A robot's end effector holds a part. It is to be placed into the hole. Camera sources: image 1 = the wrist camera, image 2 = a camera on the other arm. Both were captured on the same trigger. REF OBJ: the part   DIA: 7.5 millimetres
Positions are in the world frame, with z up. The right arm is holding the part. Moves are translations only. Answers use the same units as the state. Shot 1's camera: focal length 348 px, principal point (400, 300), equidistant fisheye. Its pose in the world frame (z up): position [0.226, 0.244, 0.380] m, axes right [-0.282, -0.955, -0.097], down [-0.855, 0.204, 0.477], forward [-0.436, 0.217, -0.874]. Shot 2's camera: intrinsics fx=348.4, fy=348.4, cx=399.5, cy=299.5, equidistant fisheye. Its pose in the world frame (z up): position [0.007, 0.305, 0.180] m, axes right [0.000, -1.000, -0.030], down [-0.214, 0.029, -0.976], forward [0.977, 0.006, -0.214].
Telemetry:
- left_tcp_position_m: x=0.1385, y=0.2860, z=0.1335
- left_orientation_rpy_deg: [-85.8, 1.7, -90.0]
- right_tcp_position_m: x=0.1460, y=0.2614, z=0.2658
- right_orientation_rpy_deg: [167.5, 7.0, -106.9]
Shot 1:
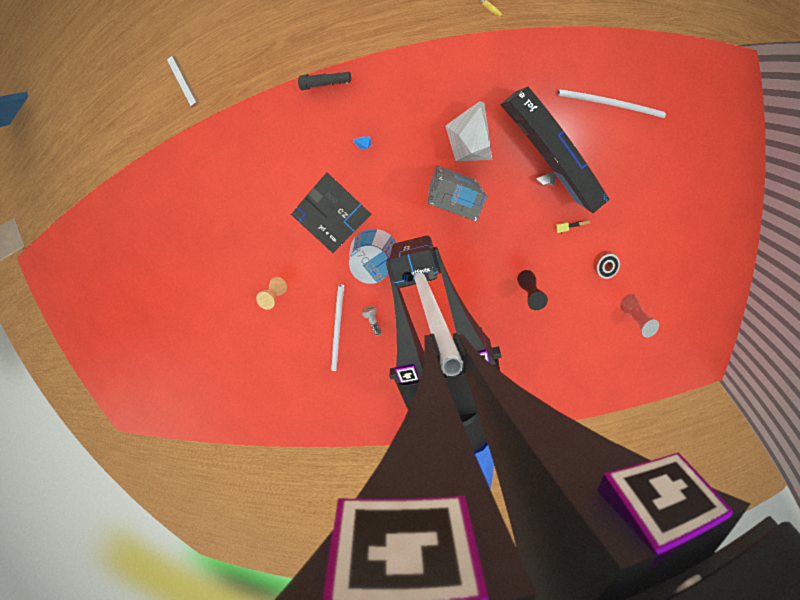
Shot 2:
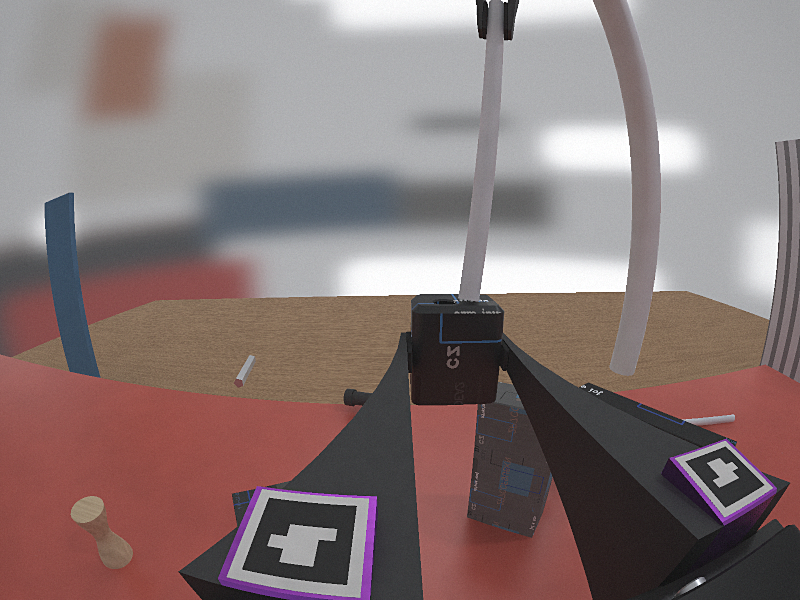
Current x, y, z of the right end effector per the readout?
x=0.1460, y=0.2614, z=0.2658
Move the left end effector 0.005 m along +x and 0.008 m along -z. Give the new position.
x=0.1435, y=0.2860, z=0.1255
